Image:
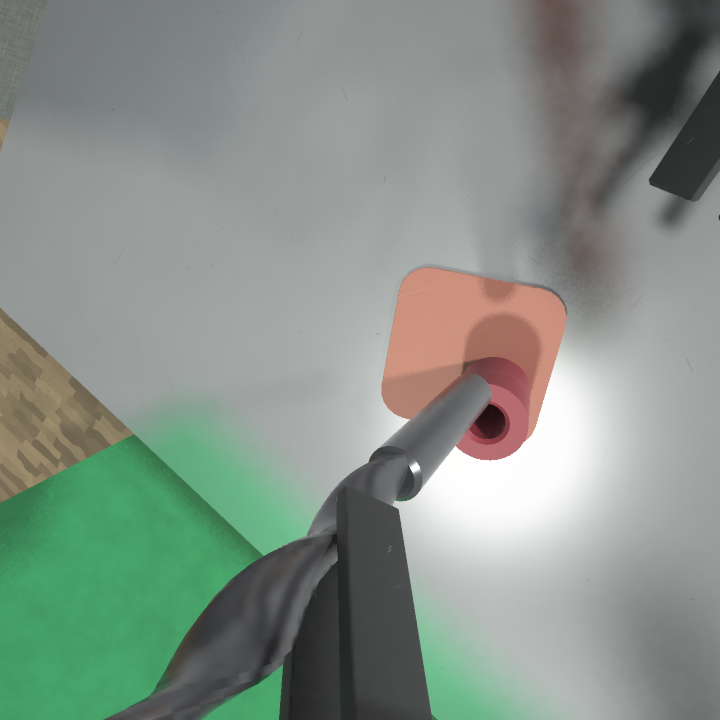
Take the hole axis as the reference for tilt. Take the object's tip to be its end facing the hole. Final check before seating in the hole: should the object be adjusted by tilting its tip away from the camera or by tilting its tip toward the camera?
It should be adjusted by tilting its tip 3° away from the camera.
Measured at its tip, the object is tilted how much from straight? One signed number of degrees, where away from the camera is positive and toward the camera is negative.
-3°
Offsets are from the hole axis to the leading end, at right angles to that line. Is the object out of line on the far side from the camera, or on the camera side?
On the camera side, 14.8 mm.
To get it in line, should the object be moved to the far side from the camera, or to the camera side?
To the far side from the camera, 14.8 mm.
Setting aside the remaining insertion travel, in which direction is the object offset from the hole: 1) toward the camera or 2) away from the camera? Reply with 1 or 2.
1
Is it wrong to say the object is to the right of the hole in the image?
Yes
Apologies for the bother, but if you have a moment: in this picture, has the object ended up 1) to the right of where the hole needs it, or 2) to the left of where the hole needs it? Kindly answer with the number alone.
2
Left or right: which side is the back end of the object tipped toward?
Left
